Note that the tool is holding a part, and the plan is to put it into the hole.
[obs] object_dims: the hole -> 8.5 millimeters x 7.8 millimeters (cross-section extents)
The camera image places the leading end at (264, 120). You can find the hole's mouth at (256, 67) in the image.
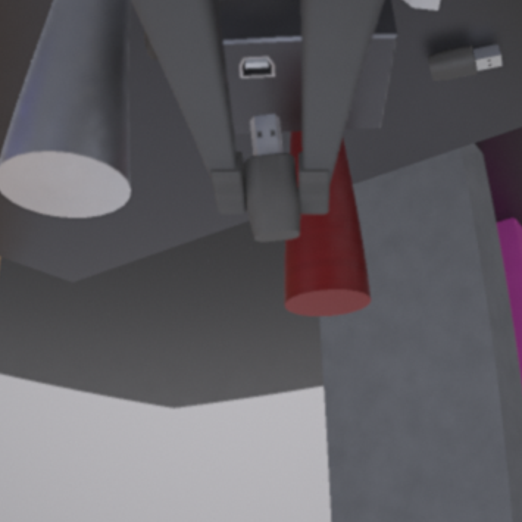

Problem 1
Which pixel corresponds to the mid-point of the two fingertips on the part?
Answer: (273, 203)
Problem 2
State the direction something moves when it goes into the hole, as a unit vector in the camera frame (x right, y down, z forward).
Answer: [-0.04, -0.90, 0.42]
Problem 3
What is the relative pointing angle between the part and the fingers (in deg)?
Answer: 108
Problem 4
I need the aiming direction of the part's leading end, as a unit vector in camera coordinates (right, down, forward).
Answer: [-0.11, -0.96, 0.27]
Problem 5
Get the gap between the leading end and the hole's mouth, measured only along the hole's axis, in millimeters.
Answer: 17.1
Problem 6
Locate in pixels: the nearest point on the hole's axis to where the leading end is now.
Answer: (257, 116)
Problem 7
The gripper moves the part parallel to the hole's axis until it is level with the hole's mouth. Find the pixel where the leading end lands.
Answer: (263, 70)
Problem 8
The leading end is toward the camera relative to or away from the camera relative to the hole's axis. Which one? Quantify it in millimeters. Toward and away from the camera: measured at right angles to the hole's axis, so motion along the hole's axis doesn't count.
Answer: 1.7 mm away
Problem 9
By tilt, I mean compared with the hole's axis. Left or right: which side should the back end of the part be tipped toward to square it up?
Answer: Left
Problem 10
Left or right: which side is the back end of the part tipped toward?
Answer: Right
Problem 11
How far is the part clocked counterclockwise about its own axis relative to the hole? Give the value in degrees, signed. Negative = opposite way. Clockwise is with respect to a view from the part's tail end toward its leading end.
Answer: 0
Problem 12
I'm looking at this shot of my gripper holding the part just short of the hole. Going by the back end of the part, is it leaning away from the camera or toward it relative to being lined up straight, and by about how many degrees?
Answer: Away from the camera, 9°
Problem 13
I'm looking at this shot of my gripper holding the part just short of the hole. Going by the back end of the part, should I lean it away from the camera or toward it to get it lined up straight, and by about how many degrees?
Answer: Toward the camera, 9°
